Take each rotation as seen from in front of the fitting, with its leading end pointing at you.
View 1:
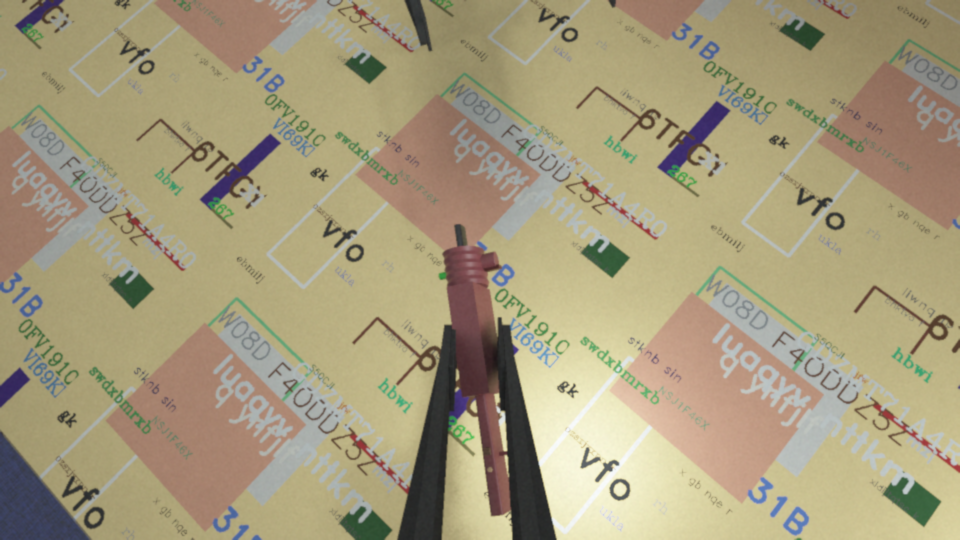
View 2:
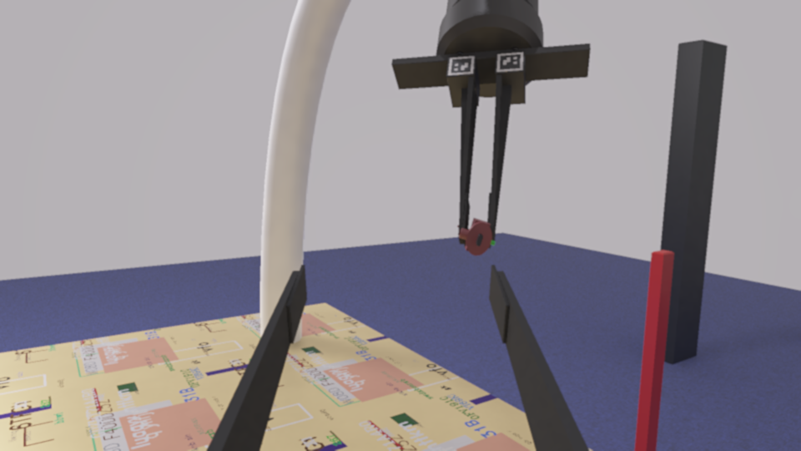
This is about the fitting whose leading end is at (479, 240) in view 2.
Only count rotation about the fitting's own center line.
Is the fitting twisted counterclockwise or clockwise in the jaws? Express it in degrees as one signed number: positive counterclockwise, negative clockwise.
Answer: -18
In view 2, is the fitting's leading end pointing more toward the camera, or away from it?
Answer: toward
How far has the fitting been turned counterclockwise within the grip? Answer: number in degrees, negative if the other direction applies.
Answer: -18
